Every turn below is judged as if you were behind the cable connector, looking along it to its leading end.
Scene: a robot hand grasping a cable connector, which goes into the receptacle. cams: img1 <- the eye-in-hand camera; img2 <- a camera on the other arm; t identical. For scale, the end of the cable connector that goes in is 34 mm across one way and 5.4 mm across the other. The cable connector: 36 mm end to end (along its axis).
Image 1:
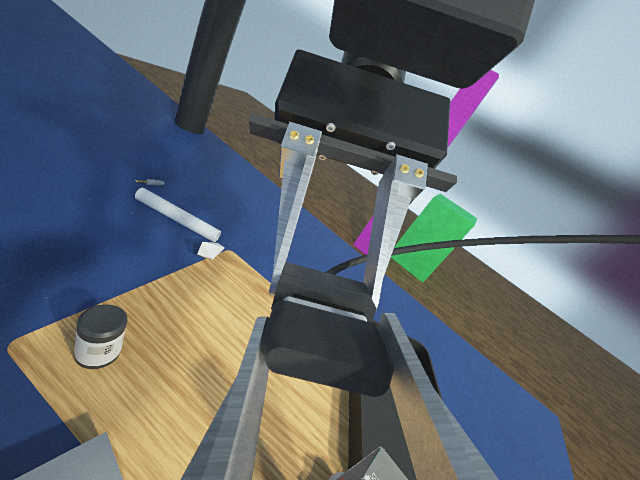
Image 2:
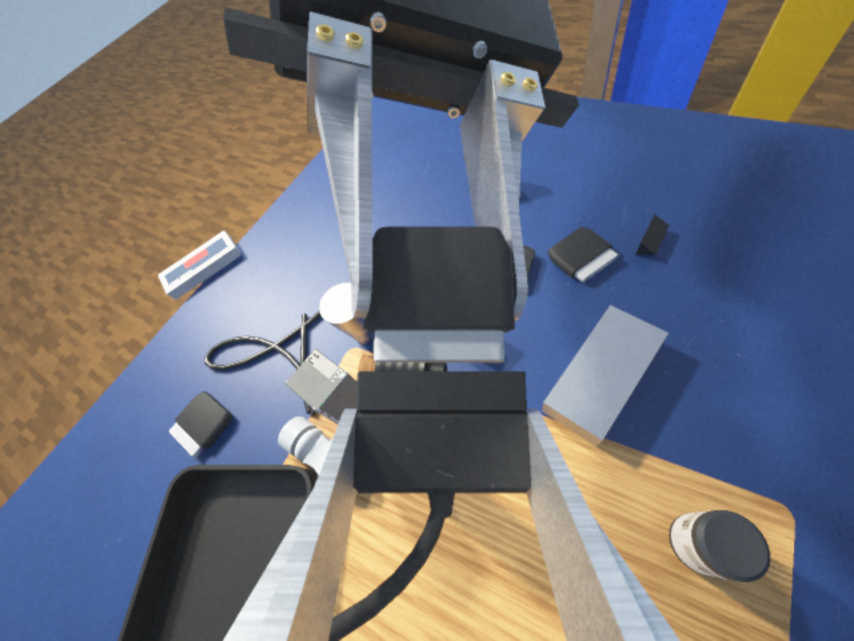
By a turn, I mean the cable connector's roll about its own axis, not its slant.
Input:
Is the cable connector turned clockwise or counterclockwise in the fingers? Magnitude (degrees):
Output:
17 deg clockwise
